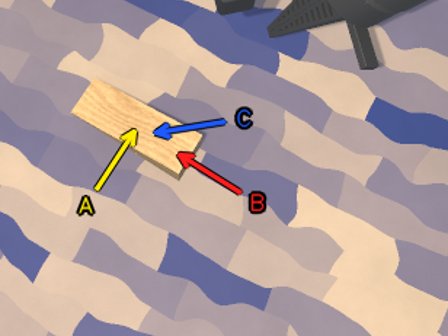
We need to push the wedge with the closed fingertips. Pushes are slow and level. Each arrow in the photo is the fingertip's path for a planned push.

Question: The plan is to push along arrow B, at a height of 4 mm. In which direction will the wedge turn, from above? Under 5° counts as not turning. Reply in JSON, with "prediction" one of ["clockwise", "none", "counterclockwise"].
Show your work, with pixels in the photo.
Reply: The push goes from (239, 192) to (179, 154).
In the photo, it goes mostly left.
The center of mass is at (150, 135).
The push's line passes through the center of mass.
Pushing left, through the center of mass, slides it with almost no turn.
Answer: {"prediction": "none"}
